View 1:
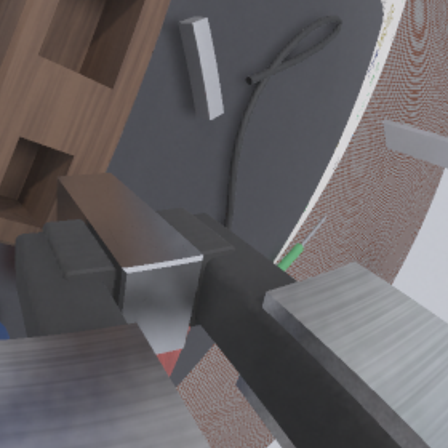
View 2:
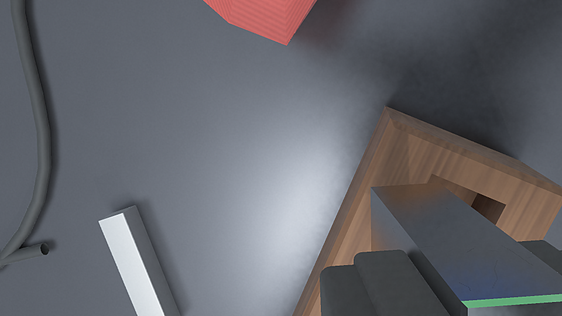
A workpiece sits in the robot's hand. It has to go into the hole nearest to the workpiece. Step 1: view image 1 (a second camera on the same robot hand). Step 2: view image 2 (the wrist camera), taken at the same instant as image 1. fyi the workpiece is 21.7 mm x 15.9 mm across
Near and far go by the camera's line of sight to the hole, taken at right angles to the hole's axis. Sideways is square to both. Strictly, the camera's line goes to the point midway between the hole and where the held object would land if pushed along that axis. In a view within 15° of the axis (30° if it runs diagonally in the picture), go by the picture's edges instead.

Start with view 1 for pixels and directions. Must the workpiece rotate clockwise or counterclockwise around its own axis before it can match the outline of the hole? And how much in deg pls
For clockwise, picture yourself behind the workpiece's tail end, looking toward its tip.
24 degrees clockwise
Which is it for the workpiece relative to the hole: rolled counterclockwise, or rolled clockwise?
counterclockwise
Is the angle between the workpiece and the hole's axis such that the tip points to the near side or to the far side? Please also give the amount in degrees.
11 degrees to the far side
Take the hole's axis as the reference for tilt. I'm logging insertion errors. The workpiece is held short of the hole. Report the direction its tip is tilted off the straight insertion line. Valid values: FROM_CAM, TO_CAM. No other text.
FROM_CAM
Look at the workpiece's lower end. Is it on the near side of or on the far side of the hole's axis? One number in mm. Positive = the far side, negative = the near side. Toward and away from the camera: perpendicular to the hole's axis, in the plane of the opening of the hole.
11.7
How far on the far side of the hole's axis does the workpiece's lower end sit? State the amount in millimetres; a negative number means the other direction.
11.7
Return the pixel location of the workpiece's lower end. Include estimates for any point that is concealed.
[82, 209]
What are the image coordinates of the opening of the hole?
[32, 185]
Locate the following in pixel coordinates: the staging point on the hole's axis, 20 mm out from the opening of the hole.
[59, 210]
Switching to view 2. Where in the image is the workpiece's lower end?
[403, 228]
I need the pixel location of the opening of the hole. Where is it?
[446, 233]
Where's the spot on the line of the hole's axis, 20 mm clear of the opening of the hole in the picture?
[460, 263]
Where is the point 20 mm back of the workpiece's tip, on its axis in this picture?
[432, 264]
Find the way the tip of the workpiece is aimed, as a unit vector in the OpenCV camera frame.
[-0.04, -0.22, 0.98]
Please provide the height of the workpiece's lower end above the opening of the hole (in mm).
11.8
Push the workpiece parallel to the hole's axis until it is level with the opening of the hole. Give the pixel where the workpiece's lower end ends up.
[400, 213]
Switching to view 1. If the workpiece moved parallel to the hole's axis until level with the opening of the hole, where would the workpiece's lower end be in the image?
[65, 194]
